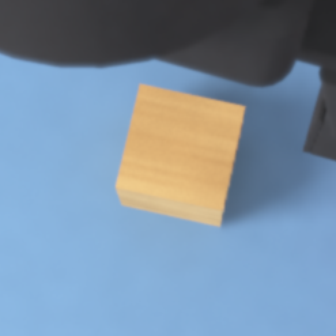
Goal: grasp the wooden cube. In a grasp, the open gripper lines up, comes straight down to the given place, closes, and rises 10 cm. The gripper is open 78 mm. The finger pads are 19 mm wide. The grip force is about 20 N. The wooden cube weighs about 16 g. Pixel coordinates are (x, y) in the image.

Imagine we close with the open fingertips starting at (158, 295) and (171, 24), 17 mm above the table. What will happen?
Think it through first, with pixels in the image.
Way in: clear.
The fingers overlap it by 13 mm from their tips.
Width at the pads: 32 mm
Once gripped, the pads press on it head-on.
Weight: about 16 g
Center of mass: (181, 157), 6 mm horizontally from the middle of where it's gripped
The pads can hold that.
Answer: It's held firmly, and lifts cleanly.
